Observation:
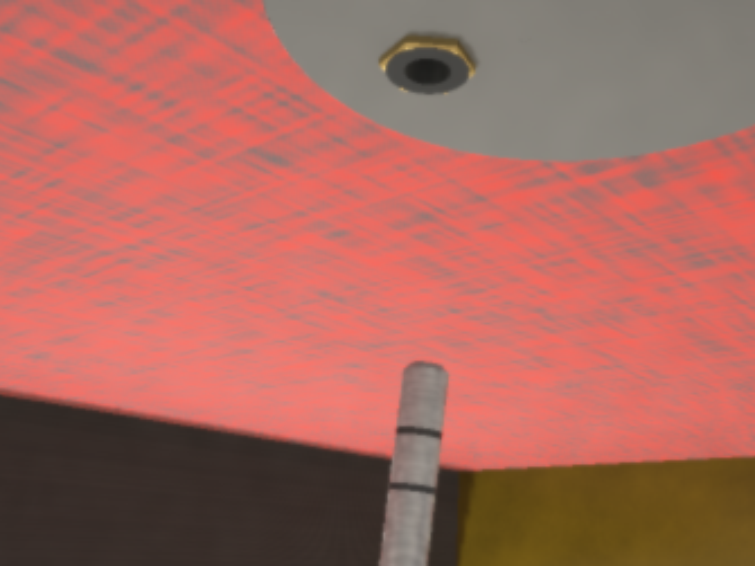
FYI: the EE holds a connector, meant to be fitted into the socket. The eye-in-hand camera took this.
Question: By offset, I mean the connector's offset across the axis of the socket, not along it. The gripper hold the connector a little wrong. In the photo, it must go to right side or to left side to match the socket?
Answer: Left side
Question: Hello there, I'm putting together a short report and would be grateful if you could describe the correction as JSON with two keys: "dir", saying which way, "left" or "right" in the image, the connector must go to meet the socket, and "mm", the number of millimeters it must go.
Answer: {"dir": "left", "mm": 1.3}
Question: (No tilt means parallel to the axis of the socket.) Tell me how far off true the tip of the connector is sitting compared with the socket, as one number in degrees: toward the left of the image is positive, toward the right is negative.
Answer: -4.8°
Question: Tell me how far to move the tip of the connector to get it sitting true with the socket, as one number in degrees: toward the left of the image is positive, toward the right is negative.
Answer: 4.8°
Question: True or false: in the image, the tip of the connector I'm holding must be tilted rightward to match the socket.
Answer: False
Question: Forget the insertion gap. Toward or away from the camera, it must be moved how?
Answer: Away from the camera
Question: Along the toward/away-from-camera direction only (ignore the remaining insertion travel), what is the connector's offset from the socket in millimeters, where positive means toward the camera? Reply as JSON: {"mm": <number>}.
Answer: {"mm": 10.0}
